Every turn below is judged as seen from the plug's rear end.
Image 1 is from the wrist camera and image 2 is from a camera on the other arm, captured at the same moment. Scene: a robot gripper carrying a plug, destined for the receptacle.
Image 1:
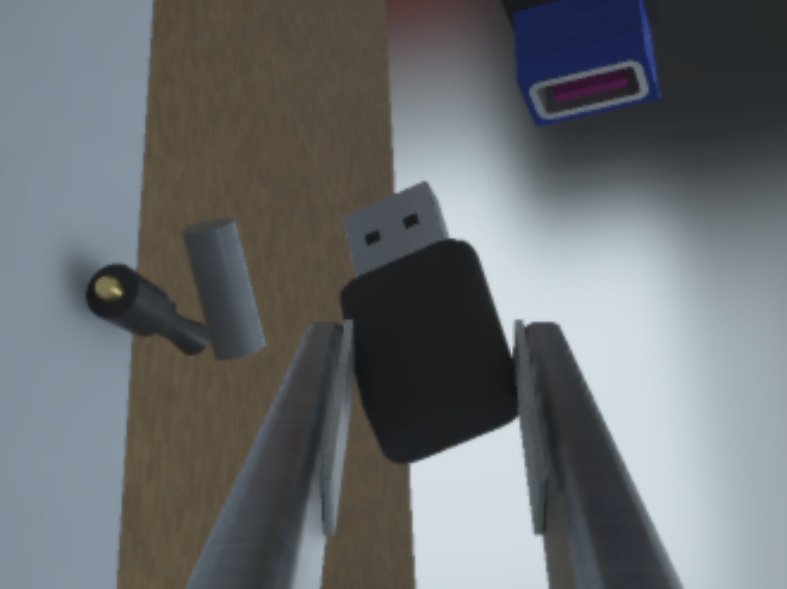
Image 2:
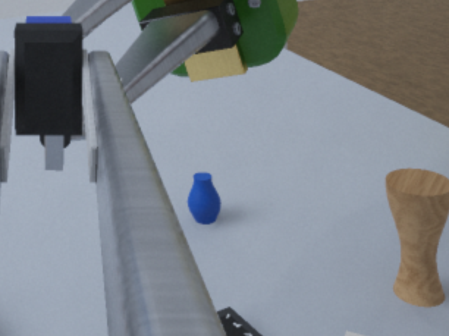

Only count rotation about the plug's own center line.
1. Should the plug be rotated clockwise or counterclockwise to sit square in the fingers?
clockwise
